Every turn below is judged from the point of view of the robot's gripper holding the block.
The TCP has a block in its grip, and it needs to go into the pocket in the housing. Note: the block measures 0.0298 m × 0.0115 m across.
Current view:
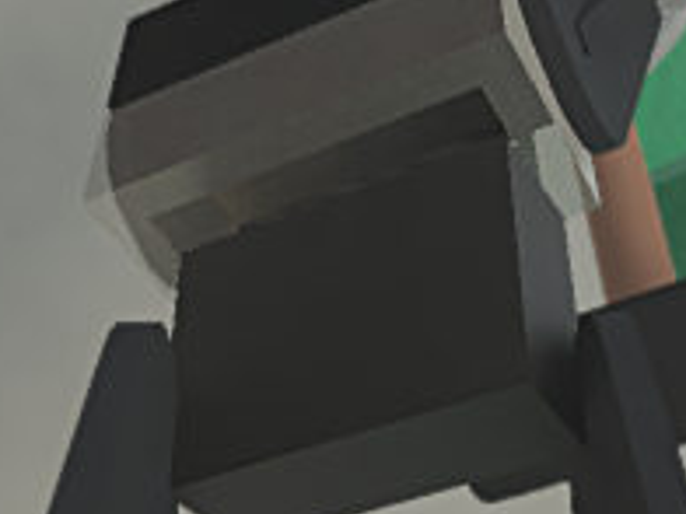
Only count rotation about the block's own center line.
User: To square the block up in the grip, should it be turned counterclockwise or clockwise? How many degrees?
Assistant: Clockwise, 29°
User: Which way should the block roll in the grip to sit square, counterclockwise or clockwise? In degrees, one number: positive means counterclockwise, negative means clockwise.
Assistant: -29
